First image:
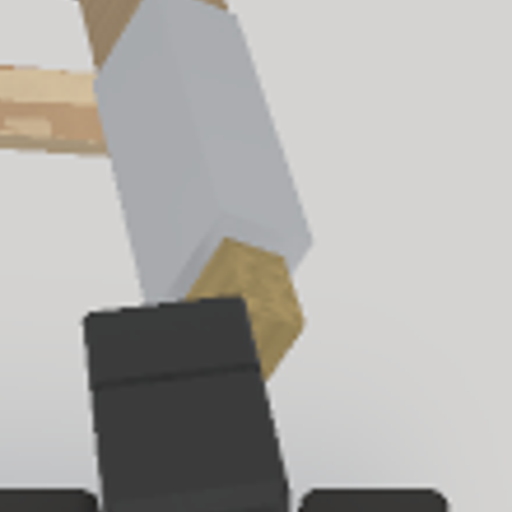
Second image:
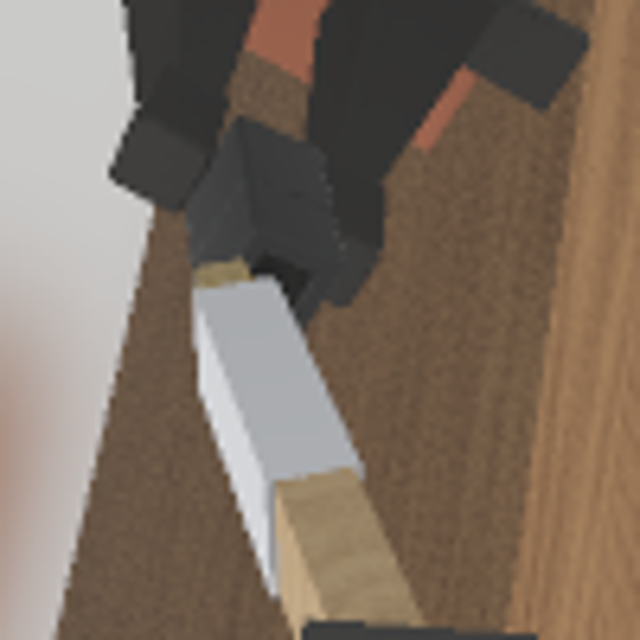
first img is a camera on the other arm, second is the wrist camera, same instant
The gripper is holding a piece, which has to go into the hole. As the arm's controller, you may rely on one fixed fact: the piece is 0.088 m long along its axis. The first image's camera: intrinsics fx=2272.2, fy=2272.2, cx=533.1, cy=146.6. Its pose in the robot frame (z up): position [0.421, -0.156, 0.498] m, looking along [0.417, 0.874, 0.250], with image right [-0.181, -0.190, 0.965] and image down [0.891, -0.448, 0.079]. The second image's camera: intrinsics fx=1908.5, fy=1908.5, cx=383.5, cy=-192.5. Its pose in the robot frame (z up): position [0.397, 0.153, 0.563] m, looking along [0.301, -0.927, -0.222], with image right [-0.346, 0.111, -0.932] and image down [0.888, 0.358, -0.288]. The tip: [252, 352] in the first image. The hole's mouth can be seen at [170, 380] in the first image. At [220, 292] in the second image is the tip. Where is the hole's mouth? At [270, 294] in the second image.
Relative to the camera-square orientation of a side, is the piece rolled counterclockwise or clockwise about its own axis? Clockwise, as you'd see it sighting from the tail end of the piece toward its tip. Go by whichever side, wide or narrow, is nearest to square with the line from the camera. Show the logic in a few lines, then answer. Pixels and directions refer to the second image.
Across its tip, its midline runs from [195, 297] to [245, 288]
Square to the camera, that would run from [196, 303] to [243, 282]
So it's rolled about 16° clockwise
=> Clockwise

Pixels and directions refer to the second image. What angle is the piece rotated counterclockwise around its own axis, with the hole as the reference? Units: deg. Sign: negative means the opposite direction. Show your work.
Across its tip, its midline runs from [195, 297] to [245, 288]
Matched to the hole, that would run from [198, 284] to [242, 300]
So it's rolled about 32° counterclockwise
=> 32

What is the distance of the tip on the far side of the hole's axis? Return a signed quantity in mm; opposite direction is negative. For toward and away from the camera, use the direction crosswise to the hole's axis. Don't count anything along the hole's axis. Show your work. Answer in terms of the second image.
The second image: tip at [220, 292], hole at [270, 294]
The first image: tip at [252, 352], hole at [170, 380]
Let g be the gap along the axis, d the offset away from the second image's camera, and s the offset to the right in the second image
s ≈ -5.2 mm
In the second image it looks -1.1 mm out along the axis: 0.59 g + 0.8 d + 0.02 s = -1.1
In the first image it looks 0.9 mm out along the axis: 0.55 g - 0.64 d + 0.54 s = 0.9
Solving: g = 2.8 mm, d = -3.3 mm
=> -3.3

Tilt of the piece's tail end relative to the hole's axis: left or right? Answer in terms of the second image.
Right

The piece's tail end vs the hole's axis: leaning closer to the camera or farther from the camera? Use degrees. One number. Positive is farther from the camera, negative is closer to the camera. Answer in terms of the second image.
-6
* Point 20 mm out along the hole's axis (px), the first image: [147, 243]
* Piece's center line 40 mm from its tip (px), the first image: [165, 52]
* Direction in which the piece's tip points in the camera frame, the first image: [0.28, 0.58, -0.76]
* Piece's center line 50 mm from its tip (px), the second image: [345, 603]
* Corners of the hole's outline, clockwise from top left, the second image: [264, 254], [315, 275], [277, 333], [226, 313]
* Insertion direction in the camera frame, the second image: [-0.15, -0.37, 0.92]
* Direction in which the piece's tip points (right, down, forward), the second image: [-0.28, -0.26, 0.93]
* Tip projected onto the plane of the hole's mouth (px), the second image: [218, 276]
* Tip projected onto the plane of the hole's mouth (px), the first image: [256, 373]
